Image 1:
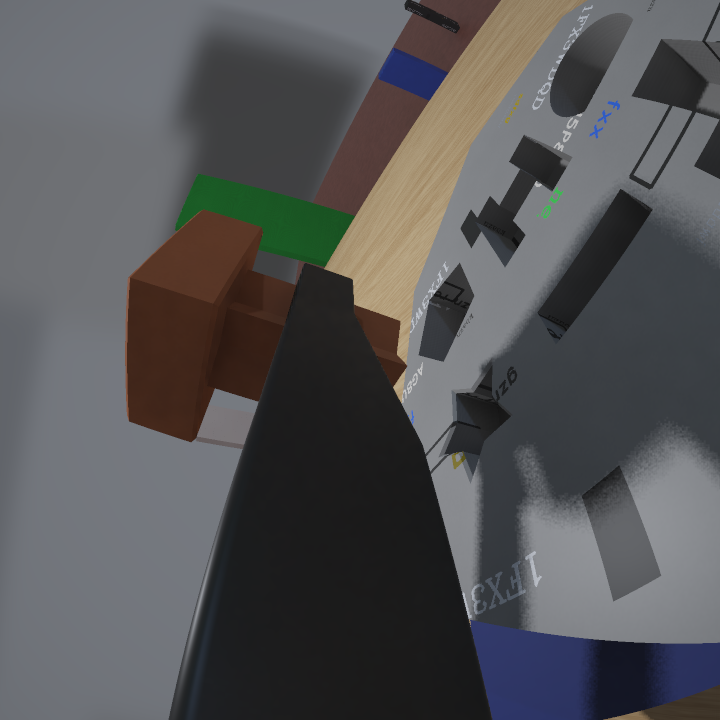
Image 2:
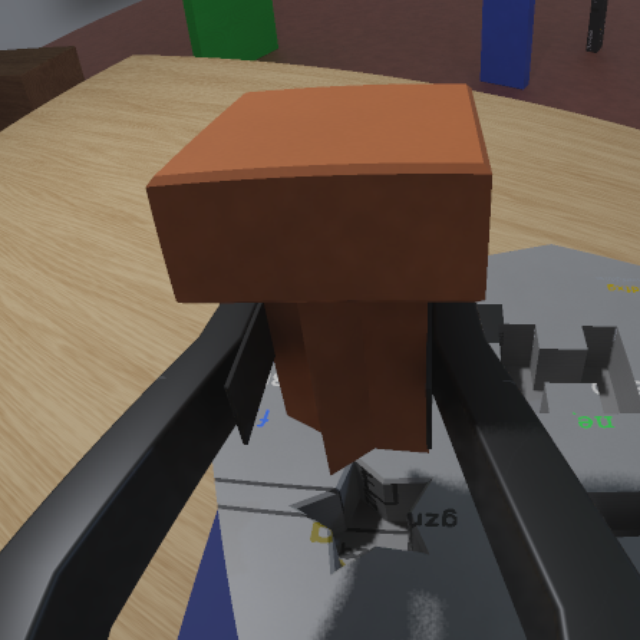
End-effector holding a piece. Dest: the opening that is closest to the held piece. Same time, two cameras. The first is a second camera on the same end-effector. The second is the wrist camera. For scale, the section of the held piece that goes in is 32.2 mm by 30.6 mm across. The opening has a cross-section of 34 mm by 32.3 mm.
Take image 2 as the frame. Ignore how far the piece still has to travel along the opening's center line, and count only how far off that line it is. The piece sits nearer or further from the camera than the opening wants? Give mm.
Further, 3.6 mm.
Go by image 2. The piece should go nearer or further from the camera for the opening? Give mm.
Nearer, 3.6 mm.
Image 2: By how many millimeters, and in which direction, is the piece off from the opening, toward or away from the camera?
3.6 mm away from the camera
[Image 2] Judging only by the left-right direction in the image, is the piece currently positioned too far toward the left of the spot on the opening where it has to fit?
No
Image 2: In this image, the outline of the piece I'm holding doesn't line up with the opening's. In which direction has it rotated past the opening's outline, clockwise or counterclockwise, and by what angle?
Counterclockwise, 2°.
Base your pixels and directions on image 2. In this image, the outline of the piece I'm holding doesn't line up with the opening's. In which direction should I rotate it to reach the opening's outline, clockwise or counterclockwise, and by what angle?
Clockwise, 2°.
